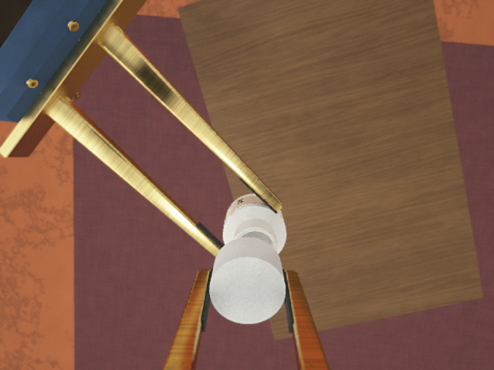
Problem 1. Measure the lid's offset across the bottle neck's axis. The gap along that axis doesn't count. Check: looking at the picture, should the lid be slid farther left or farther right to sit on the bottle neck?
Farther right
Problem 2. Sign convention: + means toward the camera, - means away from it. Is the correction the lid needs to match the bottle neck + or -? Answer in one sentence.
The correction is -.
